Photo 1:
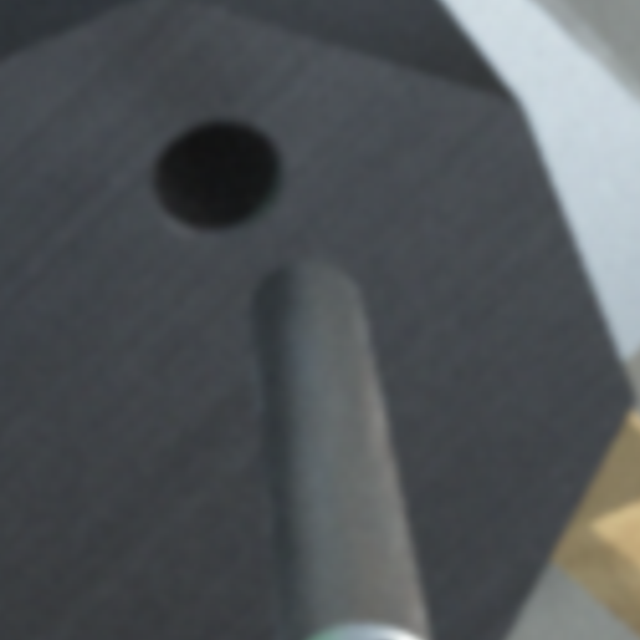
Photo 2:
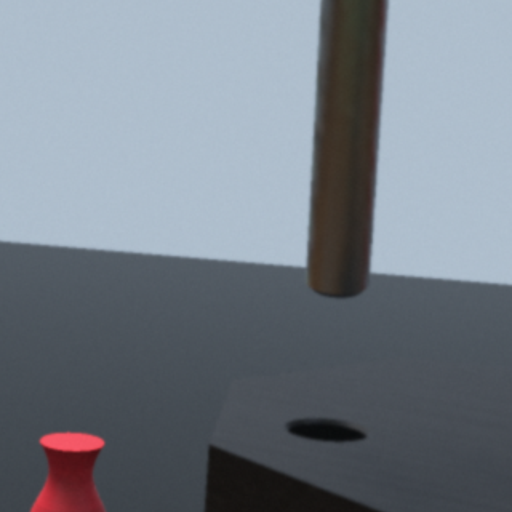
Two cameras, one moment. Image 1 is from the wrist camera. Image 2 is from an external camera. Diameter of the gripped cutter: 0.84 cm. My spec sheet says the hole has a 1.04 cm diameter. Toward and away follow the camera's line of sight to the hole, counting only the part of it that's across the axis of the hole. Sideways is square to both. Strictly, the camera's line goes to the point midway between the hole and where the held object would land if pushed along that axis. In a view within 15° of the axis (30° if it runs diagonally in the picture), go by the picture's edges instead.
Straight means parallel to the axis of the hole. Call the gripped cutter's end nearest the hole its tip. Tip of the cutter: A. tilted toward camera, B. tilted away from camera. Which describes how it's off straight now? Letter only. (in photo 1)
B

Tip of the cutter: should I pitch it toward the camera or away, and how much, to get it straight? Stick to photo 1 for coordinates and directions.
Toward, 8.3°

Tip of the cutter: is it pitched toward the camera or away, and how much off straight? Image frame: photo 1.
Away, 8.3°

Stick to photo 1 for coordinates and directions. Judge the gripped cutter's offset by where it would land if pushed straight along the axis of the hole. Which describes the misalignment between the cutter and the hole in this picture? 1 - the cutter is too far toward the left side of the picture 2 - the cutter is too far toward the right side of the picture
2

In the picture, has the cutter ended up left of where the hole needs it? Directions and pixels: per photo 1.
No

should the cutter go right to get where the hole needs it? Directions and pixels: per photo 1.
no

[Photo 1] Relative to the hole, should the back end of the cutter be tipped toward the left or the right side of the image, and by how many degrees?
Toward the right side, 7.5 degrees

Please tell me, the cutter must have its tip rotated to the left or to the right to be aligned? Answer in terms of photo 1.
To the left.

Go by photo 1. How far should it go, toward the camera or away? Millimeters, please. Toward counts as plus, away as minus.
+1.9 mm

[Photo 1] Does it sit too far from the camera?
Yes.

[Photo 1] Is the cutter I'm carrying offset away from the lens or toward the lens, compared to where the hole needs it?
It's offset away from the lens.
